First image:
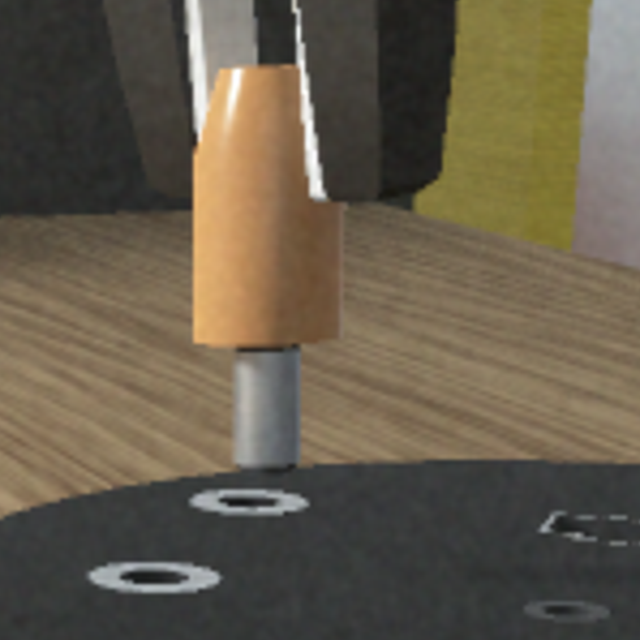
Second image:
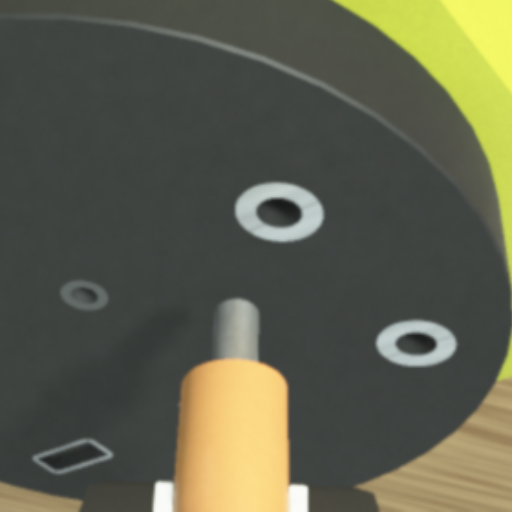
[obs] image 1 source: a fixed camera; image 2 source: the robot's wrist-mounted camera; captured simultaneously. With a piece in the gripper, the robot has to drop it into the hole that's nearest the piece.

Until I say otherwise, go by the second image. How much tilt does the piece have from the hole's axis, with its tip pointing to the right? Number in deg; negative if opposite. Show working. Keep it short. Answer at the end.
Tip at (236, 307)
20 mm back along its center line: (232, 464)
If it were straight, that would be at (218, 463)
The difference has a component of 13.1 px to the right
At about 9.18 px/mm, that's 13.1 / 9.18 = 1.4 mm
Its back end leans asin(1.4 / 20) = 4° that way, so its tip points to the left
Final answer: -4
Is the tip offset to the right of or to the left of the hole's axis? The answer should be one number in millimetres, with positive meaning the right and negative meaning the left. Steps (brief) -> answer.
Tip at (236, 307), hole at (279, 212)
Gap along the axis ≈ 9.0 mm
Pushed straight in, it lands at (243, 249)
Its miss has a component of 32.5 px to the left
Scale that way ≈ 7.73 px/mm
Offset = 32.5 / 7.73 = 4.2 mm
Final answer: -4.2
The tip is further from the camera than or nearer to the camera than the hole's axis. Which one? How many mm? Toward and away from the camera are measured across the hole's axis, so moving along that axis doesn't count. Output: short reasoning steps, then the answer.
The second image: tip at (236, 307), hole at (279, 212)
The first image: tip at (267, 471), hole at (154, 577)
Let g be the gap along the axis, d the offset away from the second image's camera, and s the offset to the right in the second image
s ≈ -4.2 mm
In the second image it looks 12.0 mm out along the axis: 0.77 g + 0.64 d + 0.01 s = 12.0
In the first image it looks 9.1 mm across the axis (right is positive): 0.82 d - 0.57 s = 9.1
Solving: g = 8.8 mm, d = 8.2 mm
Final answer: Further, 8.2 mm
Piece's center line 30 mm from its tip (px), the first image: (269, 100)
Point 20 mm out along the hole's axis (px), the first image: (162, 340)
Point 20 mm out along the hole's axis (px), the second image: (268, 353)
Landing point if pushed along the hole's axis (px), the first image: (262, 576)
